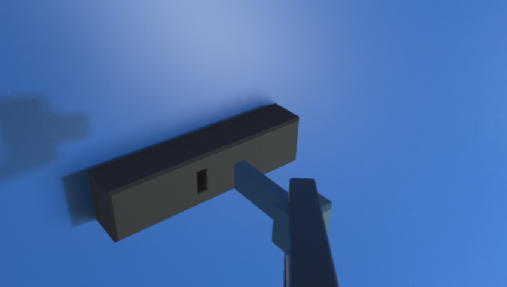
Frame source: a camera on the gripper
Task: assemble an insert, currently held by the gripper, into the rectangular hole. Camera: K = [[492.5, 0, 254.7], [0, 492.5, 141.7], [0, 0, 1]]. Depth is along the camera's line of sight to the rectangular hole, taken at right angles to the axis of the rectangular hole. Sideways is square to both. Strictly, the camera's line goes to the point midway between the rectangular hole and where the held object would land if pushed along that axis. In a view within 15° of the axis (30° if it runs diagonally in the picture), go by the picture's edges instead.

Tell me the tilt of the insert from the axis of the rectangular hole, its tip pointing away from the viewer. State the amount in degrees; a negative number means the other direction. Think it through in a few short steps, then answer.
If it were straight, the insert would be seen about 50° from end-on
It's seen about 50° from end-on
Its rear end leans 50 - 50 = 0°
Answer: 0

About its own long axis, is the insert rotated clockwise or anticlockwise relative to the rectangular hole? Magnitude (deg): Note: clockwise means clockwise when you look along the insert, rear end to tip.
0 degrees

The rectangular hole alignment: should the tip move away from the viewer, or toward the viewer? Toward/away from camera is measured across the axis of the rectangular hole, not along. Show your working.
Tip at (238, 174), rectangular hole at (202, 181)
Gap along the axis ≈ 28.4 mm
Pushed straight in, it lands at (183, 131)
Its miss has a component of 46.2 px toward the viewer
Scale that way ≈ 2.19 px/mm
Offset = 46.2 / 2.19 = 21.1 mm
Answer: Away

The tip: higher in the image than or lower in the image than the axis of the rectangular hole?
Higher
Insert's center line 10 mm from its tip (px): (262, 192)
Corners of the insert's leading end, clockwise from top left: (234, 163), (243, 159), (243, 184), (234, 188)
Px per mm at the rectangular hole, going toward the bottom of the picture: 3.0
